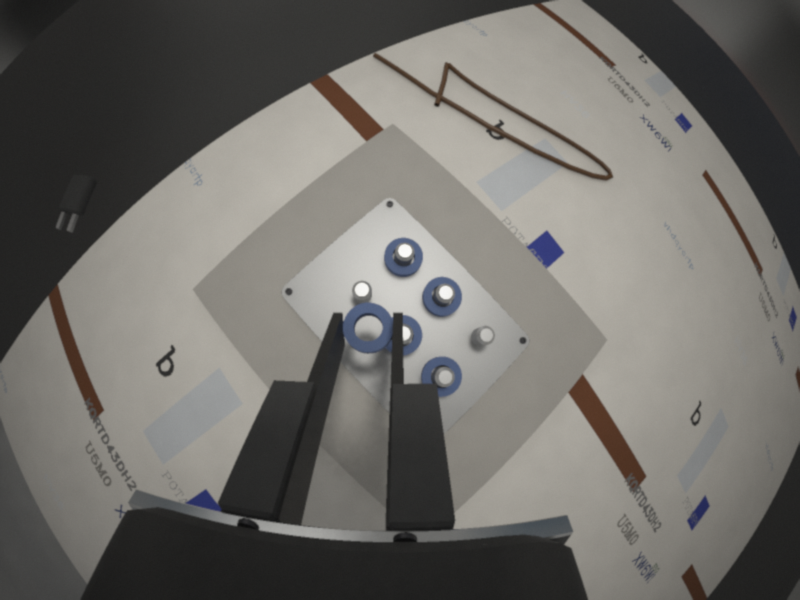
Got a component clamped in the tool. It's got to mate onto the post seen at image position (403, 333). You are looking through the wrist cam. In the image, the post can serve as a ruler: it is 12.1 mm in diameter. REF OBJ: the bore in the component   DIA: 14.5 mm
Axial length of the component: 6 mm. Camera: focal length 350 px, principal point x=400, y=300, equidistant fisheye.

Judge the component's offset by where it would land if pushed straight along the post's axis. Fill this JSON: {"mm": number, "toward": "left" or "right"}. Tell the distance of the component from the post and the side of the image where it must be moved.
{"mm": 19.8, "toward": "right"}
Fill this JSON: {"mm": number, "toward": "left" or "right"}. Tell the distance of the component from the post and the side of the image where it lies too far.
{"mm": 19.8, "toward": "left"}
